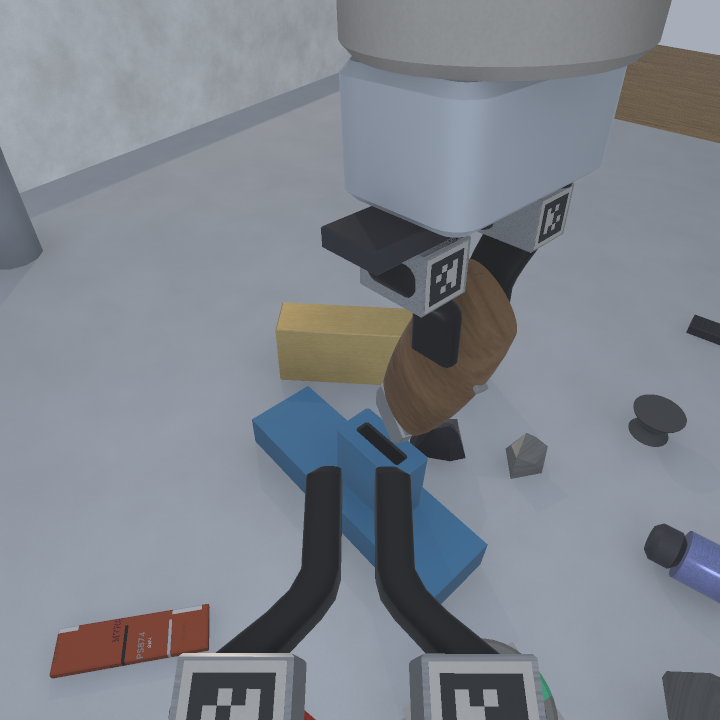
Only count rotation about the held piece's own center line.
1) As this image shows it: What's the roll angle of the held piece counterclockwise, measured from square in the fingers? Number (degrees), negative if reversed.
-18
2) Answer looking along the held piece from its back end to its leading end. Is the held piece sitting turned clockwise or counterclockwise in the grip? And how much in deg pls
18° clockwise
